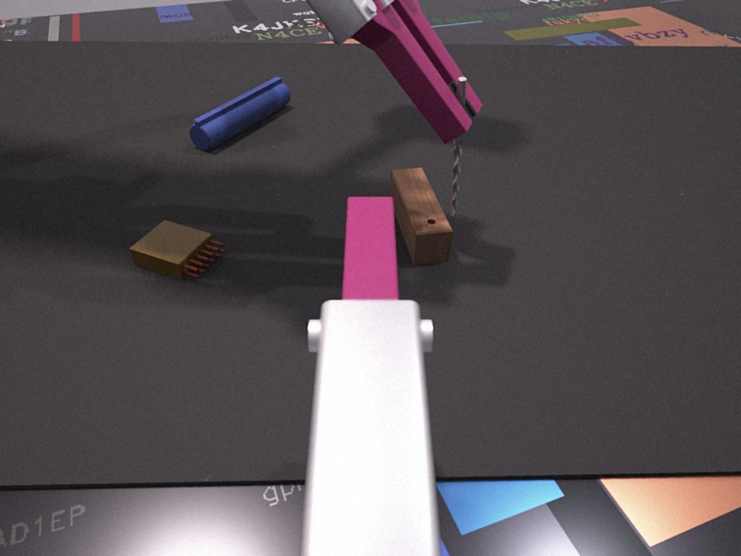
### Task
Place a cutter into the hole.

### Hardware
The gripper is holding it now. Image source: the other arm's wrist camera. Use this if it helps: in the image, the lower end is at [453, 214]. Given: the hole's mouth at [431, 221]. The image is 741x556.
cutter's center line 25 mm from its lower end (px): [456, 159]
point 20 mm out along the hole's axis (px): [435, 179]
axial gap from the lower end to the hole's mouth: 1.4 mm
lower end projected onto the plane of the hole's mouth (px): [452, 216]
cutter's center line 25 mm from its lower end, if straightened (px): [460, 159]
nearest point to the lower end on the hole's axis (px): [431, 218]
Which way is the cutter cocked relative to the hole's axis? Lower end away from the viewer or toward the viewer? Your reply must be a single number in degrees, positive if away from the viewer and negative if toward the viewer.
-1
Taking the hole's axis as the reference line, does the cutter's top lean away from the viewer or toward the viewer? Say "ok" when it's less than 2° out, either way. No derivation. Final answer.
ok
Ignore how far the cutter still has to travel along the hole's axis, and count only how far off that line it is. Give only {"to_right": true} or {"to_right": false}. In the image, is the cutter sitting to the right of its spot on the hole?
{"to_right": true}
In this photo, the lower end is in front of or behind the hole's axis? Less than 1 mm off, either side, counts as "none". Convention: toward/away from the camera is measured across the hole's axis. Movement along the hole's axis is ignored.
behind
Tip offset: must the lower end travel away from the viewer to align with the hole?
no
